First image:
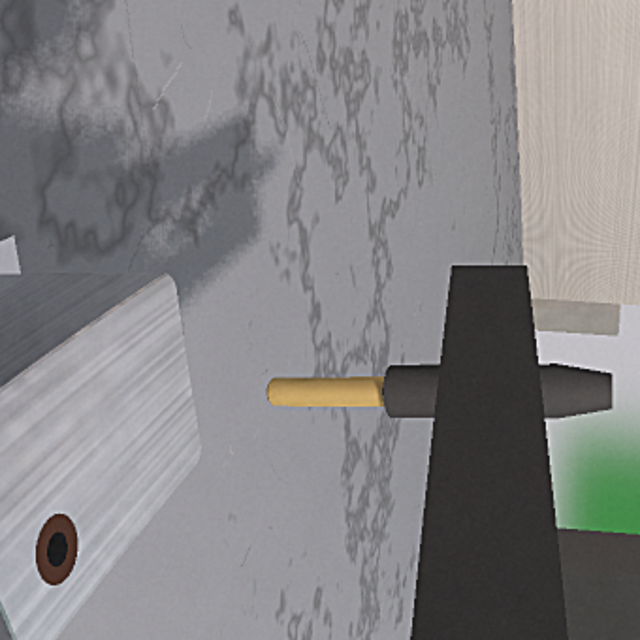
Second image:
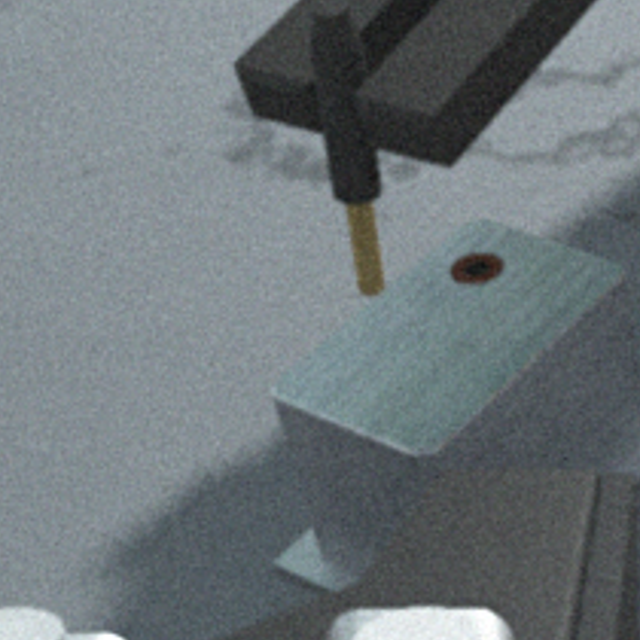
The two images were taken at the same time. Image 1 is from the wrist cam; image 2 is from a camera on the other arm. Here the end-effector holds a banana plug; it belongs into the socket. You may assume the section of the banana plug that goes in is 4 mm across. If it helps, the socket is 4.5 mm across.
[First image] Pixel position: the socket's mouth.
(57, 549)
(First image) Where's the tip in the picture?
(270, 391)
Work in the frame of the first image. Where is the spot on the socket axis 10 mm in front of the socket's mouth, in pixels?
(121, 561)
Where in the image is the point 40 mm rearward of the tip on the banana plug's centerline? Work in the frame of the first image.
(554, 391)
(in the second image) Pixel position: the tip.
(372, 290)
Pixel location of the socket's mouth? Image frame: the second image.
(476, 268)
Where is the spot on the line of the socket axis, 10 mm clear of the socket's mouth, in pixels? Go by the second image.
(467, 219)
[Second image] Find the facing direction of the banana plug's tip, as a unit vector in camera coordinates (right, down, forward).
[-0.02, 0.72, 0.69]
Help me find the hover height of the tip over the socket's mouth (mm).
19.0 mm
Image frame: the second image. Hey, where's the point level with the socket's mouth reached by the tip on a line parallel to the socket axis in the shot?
(396, 389)
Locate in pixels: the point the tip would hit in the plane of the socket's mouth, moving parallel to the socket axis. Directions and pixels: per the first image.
(156, 383)
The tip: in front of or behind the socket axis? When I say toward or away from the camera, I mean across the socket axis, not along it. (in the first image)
behind
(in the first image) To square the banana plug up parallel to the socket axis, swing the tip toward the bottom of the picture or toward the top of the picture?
up
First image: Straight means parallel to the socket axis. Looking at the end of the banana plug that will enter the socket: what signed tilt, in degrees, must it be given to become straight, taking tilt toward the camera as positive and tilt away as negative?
4°
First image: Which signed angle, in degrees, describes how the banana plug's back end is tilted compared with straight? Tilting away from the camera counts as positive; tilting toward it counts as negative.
-4°
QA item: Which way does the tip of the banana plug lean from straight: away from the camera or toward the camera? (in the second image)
The tip leans 3° away from the camera.
